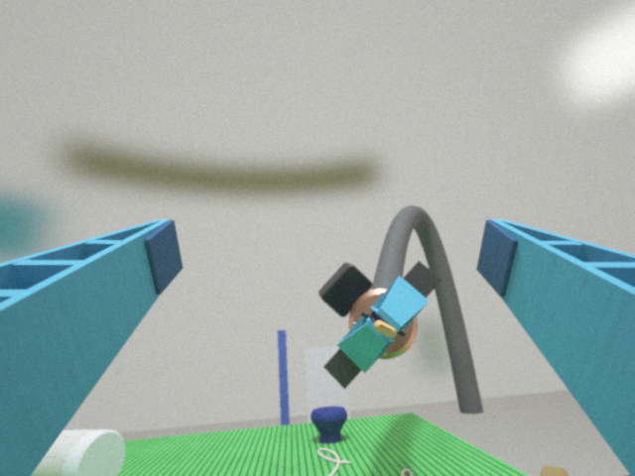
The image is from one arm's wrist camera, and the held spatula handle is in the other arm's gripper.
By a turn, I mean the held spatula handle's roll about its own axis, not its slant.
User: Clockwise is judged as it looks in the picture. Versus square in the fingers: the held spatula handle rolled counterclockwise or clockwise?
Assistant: Counterclockwise
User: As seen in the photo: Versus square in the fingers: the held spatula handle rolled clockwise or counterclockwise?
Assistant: Counterclockwise
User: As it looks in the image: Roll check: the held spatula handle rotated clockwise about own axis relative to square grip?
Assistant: No
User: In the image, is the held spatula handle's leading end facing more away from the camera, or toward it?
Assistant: Toward
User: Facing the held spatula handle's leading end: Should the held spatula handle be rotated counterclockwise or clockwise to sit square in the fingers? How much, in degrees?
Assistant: Clockwise, 17 degrees
